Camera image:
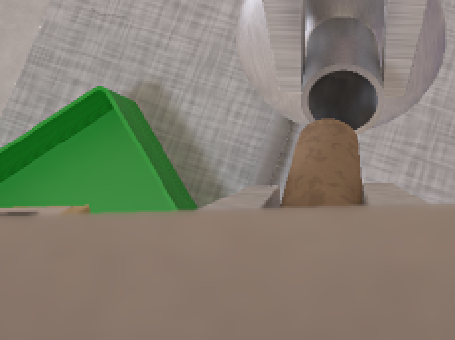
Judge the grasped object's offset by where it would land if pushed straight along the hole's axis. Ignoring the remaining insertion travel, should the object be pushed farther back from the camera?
No.

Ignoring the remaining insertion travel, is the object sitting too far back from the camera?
Yes.

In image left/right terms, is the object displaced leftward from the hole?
Yes

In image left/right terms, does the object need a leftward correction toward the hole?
No

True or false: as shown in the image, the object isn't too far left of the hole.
False

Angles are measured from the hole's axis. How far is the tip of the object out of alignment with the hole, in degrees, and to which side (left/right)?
2 degrees, right

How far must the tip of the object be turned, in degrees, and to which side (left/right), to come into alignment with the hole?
2 degrees, left
